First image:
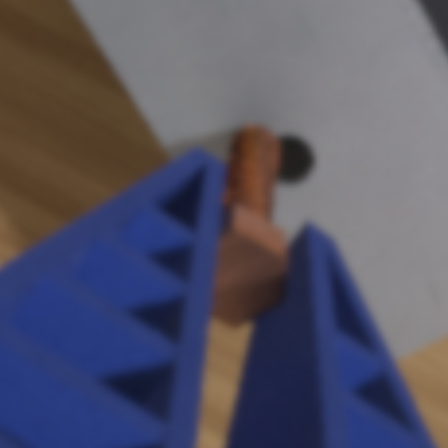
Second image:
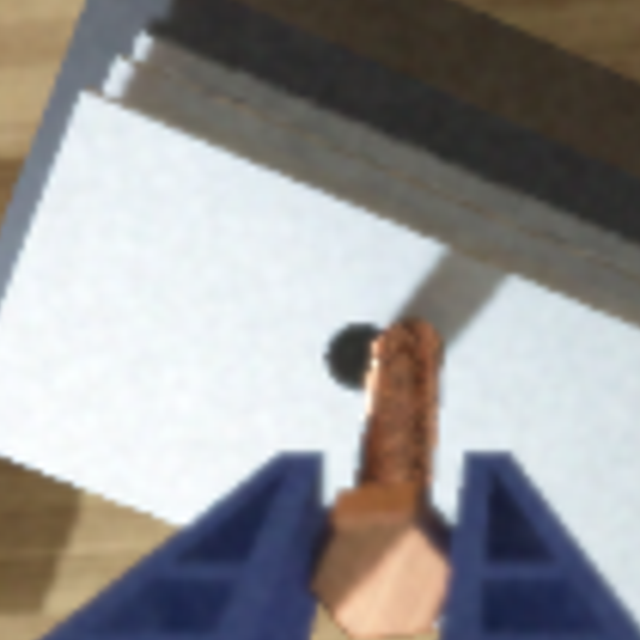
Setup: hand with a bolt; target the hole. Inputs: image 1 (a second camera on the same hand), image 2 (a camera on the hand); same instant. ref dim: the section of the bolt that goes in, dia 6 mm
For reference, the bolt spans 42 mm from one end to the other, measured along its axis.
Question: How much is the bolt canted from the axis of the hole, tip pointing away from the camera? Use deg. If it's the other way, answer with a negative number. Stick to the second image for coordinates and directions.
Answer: -2
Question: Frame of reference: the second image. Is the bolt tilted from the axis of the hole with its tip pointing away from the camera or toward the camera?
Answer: toward
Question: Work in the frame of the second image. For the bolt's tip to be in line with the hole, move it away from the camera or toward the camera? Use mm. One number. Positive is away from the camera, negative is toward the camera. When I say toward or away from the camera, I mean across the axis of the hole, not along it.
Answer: 2
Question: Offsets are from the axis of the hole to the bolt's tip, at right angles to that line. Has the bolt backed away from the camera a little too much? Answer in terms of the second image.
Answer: No
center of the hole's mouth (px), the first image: (287, 160)
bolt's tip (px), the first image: (254, 147)
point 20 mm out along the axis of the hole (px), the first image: (281, 221)
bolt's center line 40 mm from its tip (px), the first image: (235, 269)
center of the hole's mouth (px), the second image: (361, 357)
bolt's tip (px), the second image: (410, 348)
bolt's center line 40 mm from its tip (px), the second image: (383, 566)
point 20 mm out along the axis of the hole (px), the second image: (341, 446)
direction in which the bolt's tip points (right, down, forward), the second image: [-0.02, -0.38, 0.93]
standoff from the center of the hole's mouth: 0 mm
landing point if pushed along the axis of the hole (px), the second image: (410, 347)
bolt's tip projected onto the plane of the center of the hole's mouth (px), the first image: (254, 146)
